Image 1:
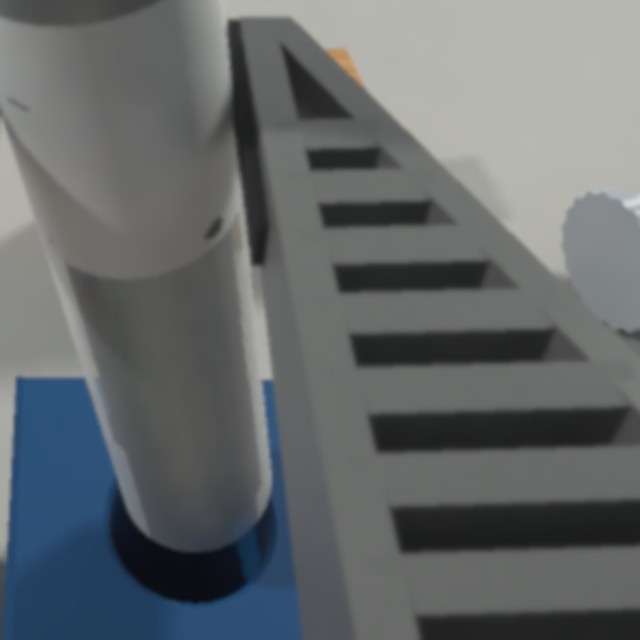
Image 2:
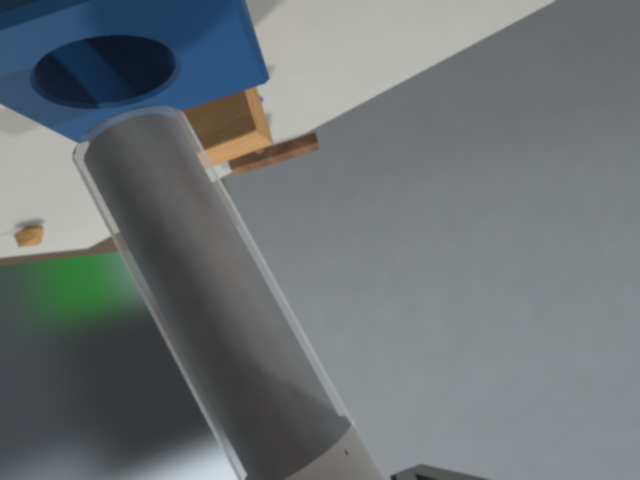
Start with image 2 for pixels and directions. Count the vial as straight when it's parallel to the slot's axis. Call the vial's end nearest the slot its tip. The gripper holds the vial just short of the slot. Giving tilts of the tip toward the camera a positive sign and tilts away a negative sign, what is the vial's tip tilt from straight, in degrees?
-4°
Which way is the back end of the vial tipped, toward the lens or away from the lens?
Toward the lens
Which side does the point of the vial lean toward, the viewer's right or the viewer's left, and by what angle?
The viewer's left, 11°
